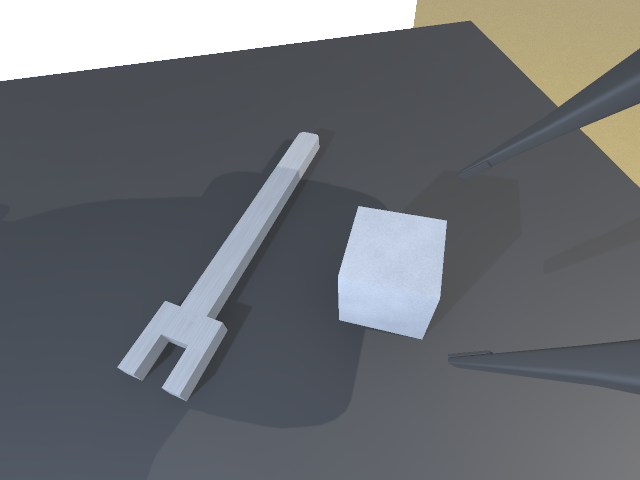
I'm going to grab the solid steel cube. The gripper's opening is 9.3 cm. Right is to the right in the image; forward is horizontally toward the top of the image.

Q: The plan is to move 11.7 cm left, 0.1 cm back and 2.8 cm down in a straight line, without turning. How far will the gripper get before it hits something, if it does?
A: All the way
